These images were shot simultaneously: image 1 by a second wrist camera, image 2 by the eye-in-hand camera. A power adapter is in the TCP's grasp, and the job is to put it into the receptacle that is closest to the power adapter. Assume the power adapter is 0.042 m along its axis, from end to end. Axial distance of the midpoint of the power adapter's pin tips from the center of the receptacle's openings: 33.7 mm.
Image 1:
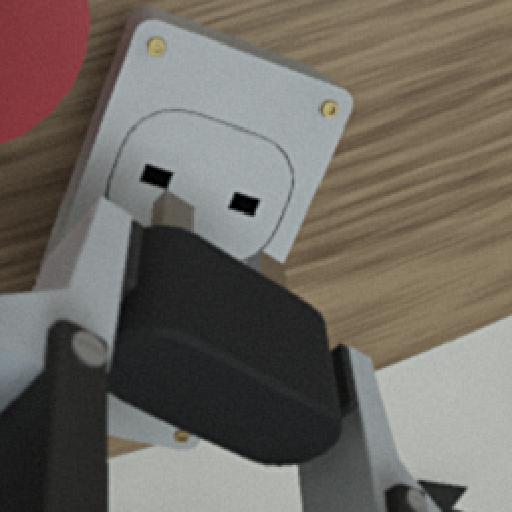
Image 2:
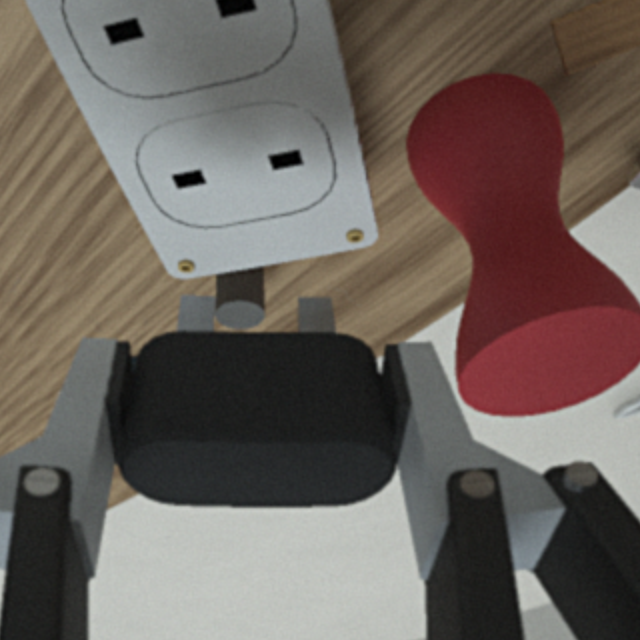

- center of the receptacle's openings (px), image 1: [201, 191]
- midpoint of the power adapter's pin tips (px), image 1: [220, 233]
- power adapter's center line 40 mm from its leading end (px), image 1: [223, 399]
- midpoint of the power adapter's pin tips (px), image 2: [256, 303]
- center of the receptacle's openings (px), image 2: [236, 169]
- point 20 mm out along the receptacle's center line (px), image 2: [236, 238]
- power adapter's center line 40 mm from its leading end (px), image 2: [258, 467]
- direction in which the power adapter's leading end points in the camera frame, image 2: [-0.01, -0.45, 0.89]
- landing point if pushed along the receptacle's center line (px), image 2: [254, 179]
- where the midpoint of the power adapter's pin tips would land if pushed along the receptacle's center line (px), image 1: [195, 172]
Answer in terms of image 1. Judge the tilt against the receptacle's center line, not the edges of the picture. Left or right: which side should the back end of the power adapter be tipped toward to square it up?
Right
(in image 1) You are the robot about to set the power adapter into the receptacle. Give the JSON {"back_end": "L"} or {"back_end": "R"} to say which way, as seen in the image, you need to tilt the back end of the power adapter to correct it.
{"back_end": "R"}
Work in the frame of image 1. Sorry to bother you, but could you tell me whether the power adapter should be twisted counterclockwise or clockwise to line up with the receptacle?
Counterclockwise
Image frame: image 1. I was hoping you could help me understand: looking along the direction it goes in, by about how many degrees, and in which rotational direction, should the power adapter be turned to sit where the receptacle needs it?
16° counterclockwise
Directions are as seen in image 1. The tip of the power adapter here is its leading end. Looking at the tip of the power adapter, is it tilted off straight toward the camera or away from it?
Toward
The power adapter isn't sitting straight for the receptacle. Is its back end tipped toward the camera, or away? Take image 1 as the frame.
Away
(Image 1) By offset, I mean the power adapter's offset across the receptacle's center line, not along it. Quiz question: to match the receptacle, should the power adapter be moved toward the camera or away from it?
Away from it
